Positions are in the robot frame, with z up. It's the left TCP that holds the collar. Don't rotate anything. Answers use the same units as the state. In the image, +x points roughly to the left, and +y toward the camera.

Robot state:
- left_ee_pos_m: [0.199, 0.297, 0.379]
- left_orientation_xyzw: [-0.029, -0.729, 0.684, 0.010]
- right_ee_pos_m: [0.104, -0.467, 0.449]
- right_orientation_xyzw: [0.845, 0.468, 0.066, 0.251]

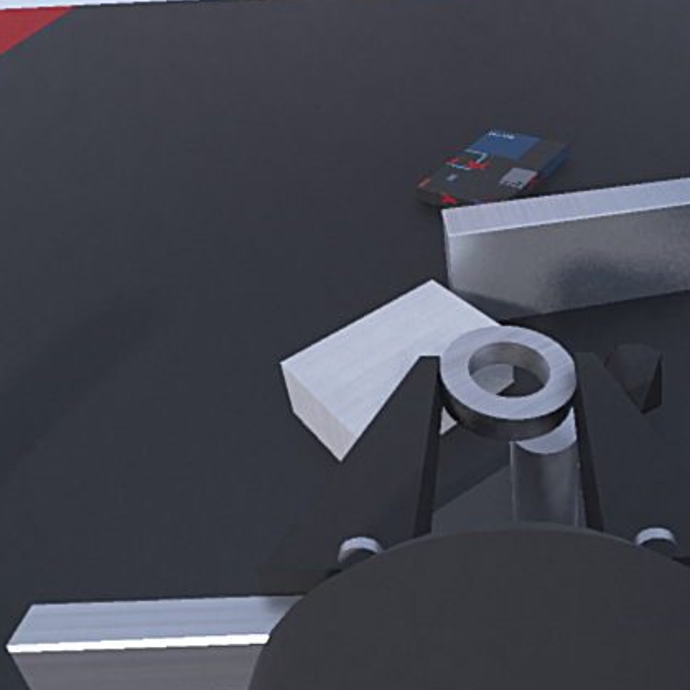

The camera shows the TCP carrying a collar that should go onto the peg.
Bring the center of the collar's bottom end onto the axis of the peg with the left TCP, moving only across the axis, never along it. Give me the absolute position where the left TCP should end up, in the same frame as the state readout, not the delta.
[0.191, 0.295, 0.379]
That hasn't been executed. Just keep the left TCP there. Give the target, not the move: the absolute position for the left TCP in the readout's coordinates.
[0.199, 0.297, 0.379]
